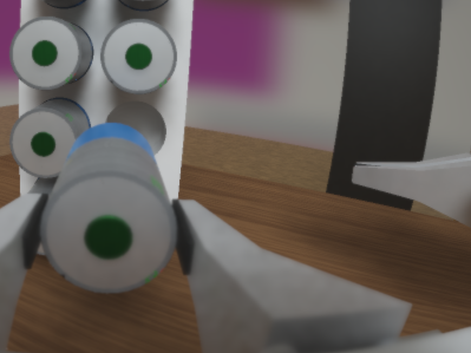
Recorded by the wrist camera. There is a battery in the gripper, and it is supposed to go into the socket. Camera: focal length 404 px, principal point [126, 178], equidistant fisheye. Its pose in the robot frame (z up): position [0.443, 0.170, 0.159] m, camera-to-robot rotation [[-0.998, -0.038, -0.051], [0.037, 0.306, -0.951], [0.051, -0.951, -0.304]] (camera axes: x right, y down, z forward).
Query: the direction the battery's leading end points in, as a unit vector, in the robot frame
[-0.01, -1.00, 0.00]

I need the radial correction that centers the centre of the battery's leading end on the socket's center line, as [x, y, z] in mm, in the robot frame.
[-7.8, 0.6, 0.2]

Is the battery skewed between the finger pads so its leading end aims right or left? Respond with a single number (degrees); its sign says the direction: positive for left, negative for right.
0

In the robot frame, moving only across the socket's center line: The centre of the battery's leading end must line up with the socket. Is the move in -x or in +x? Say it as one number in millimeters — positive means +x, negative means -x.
-7.8

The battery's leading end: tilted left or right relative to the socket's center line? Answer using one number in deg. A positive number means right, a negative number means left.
-3

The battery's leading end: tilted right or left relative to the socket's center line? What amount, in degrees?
Left, 3°

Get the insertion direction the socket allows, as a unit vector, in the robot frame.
[-0.07, -1.00, 0.00]
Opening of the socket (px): [134, 132]
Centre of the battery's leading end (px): [111, 165]
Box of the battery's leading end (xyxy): [68, 122, 154, 205]
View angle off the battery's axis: 16°
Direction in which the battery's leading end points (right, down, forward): [-0.02, -0.31, 0.95]
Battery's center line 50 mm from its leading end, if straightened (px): [97, 217]
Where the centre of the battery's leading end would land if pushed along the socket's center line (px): [120, 131]
